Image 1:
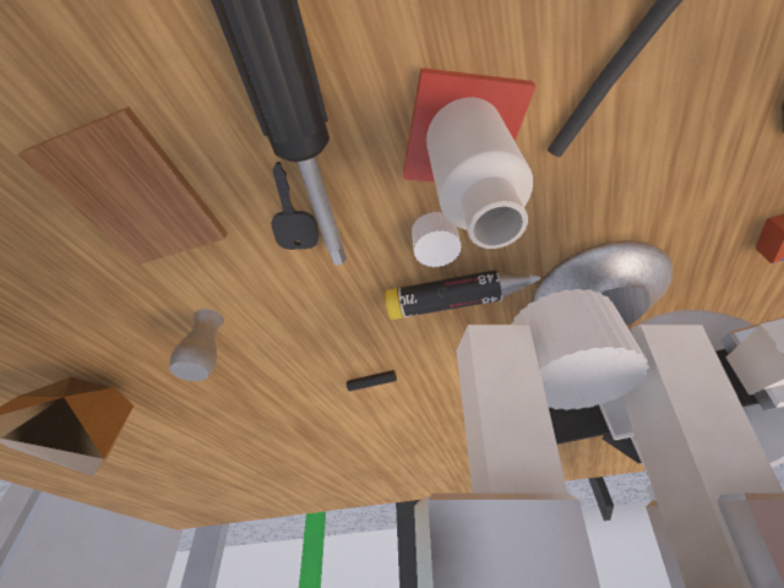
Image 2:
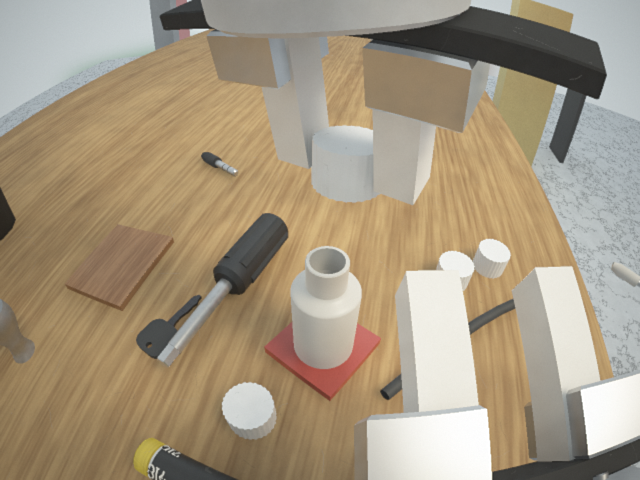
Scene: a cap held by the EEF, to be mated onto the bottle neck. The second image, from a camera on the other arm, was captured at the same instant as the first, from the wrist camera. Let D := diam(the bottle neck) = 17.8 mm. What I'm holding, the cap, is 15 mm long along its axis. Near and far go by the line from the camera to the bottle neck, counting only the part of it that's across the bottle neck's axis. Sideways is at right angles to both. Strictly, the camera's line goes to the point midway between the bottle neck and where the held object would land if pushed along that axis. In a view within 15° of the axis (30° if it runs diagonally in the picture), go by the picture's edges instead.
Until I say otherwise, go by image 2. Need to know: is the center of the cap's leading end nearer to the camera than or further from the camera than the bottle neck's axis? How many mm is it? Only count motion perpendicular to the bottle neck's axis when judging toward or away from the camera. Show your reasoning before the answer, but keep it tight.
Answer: Image 2: leading end at (347, 182), bottle neck at (327, 260)
Image 1: leading end at (560, 324), bottle neck at (498, 226)
Let g be the gap along the axis, d the offset away from image 2's camera, and s the offset to the right in image 2
s ≈ 5.3 mm
In image 2 it looks 25.3 mm out along the axis: 0.71 g + 0.7 d - 0.02 s = 25.3
In image 1 it looks 26.5 mm out along the axis: 0.65 g - 0.76 d - 0.01 s = 26.5
Solving: g = 38.1 mm, d = -2.4 mm
So: 2.4 mm nearer

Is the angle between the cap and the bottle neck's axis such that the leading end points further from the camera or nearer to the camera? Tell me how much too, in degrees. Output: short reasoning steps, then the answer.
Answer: If it were straight, the cap would be seen about 58° from end-on
It's seen about 60° from end-on
Its back end leans 60 - 58 = 2° further from the camera, so its leading end points nearer to the camera
So: 2° nearer

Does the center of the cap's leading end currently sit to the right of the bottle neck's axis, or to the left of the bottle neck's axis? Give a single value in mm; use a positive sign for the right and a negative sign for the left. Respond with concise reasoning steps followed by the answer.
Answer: Leading end at (347, 182), bottle neck at (327, 260)
Gap along the axis ≈ 37.9 mm
Pushed straight on, it lands at (340, 265)
Its miss has a component of 13.5 px to the right
Scale that way ≈ 2.56 px/mm
Offset = 13.5 / 2.56 = 5.3 mm
So: +5.3
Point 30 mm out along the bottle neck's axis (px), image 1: (525, 300)
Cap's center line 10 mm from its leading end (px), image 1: (576, 360)
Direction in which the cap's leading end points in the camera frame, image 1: [0.00, -0.70, 0.71]
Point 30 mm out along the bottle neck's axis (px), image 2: (330, 197)
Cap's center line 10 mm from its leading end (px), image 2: (349, 154)
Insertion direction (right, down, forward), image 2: [-0.02, 0.75, 0.66]
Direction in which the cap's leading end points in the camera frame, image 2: [-0.03, 0.78, 0.63]
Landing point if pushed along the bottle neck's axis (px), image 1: (517, 225)
